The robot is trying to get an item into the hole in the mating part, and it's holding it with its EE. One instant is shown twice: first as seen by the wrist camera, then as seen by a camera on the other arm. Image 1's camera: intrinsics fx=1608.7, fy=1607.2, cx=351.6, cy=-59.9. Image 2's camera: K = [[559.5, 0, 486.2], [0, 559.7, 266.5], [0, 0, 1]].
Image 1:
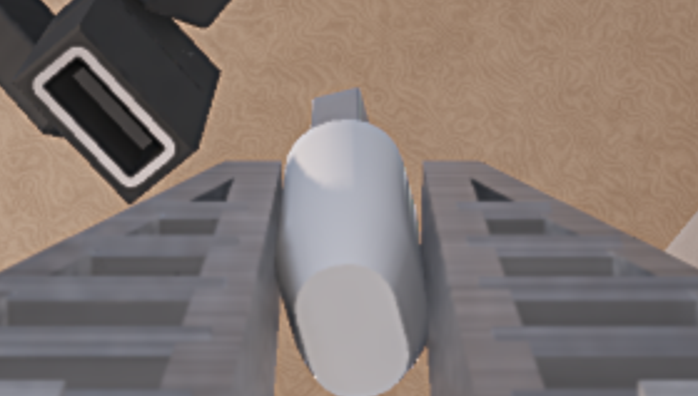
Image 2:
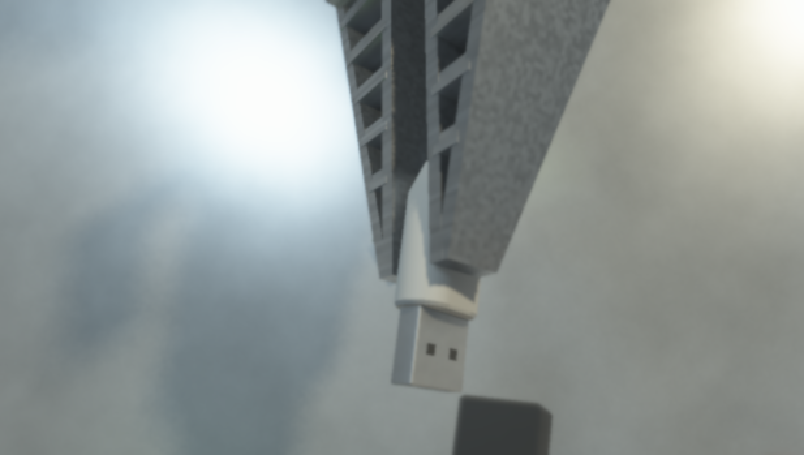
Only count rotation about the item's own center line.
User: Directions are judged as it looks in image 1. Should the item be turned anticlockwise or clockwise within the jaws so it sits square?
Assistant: Clockwise

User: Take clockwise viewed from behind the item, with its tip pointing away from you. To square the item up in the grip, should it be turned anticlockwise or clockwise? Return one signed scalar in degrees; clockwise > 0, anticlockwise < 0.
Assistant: 15

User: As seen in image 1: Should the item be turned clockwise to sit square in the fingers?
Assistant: Yes
